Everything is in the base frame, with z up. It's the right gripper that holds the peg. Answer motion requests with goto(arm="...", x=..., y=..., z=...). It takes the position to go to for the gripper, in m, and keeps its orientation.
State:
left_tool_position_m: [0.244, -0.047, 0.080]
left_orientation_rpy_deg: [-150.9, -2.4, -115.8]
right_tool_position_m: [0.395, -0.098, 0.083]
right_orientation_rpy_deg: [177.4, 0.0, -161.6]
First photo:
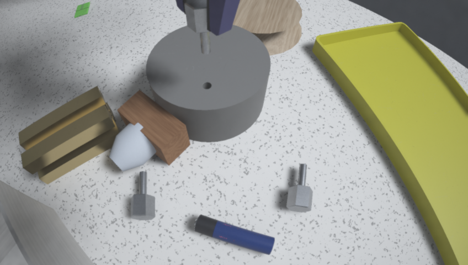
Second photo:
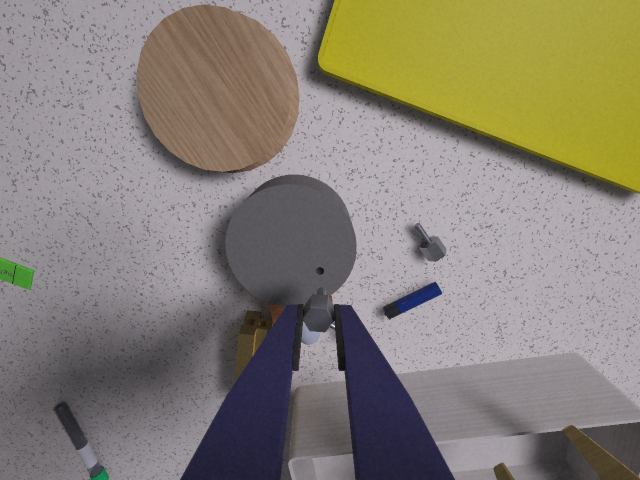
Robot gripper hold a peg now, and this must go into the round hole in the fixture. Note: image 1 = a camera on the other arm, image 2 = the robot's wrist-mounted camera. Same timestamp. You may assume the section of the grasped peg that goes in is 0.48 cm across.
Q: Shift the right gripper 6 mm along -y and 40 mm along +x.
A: goto(arm="right", x=0.435, y=-0.104, z=0.083)

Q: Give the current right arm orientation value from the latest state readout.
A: [177.4, 0.0, -161.6]
